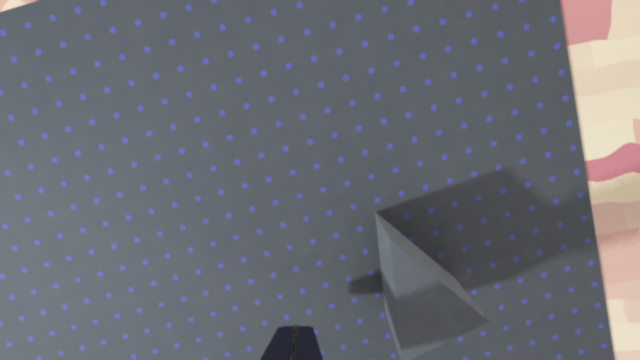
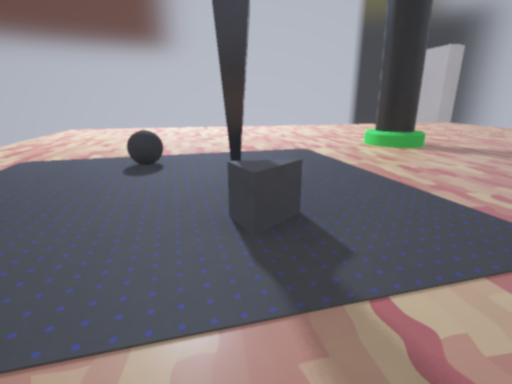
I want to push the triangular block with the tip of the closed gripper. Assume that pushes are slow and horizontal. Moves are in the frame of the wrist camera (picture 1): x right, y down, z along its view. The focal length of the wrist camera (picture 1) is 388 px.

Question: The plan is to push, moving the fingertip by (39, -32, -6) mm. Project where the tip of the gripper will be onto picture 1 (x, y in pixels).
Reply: (400, 251)

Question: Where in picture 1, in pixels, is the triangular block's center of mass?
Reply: (415, 286)

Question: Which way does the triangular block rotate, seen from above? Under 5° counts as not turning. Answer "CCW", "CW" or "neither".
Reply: CW
